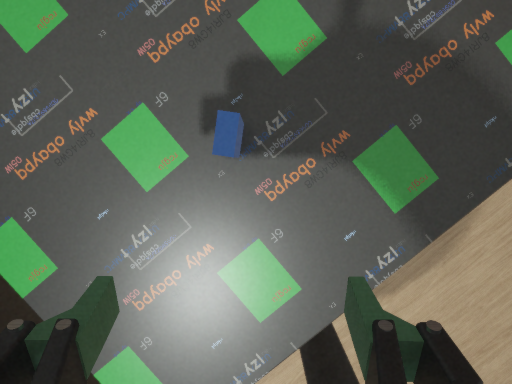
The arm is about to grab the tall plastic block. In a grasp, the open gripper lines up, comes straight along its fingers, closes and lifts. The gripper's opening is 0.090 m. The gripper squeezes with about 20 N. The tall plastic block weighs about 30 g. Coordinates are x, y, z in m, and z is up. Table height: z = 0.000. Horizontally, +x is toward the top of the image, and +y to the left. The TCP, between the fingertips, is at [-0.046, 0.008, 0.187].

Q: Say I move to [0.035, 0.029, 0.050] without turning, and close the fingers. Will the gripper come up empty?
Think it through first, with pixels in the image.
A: Open fingertips: [154, 119] and [277, 120]
Their height above the table: 0.050 m
Way in: clear.
The fingers overlap it by 0.036 m from their tips.
Width at the pads: 0.020 m
Once gripped, the pads press on it head-on.
Weight: about 30 g
Center of mass: [230, 137]
The pads can hold that.
Answer: No.
